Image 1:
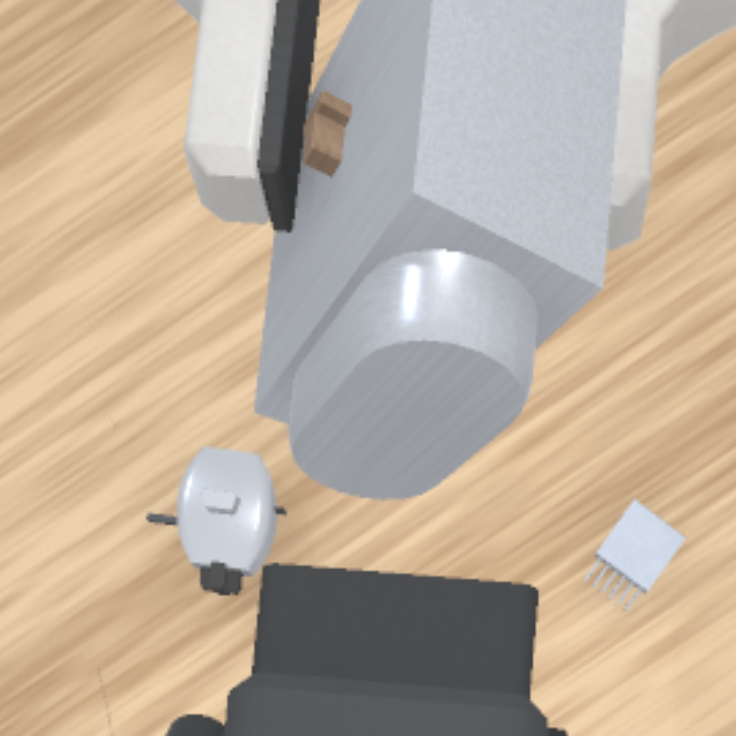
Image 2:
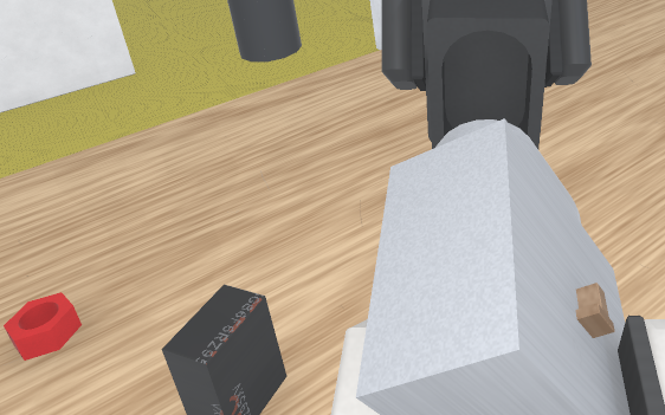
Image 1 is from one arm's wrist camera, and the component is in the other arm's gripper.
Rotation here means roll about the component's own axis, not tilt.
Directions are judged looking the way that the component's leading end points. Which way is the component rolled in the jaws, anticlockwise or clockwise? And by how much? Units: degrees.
30.2 degrees anticlockwise
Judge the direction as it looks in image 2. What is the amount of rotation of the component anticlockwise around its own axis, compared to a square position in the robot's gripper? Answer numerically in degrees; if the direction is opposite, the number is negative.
+30.2
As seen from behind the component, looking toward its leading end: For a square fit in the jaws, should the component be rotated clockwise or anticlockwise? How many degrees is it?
30.2 degrees clockwise
